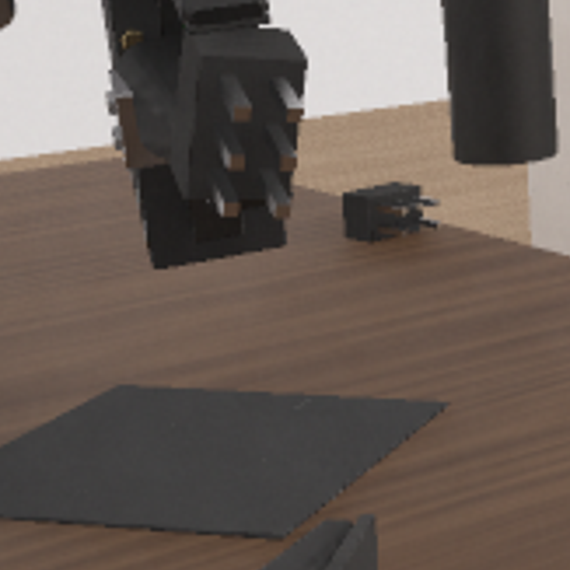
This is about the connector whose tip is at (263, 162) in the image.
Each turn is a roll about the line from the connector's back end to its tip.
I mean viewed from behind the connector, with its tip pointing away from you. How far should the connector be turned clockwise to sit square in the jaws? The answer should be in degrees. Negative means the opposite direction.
13
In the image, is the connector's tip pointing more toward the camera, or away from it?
toward
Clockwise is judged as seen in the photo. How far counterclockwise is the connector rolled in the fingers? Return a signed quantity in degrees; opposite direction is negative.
-13
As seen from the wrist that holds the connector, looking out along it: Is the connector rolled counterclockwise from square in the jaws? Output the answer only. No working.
yes
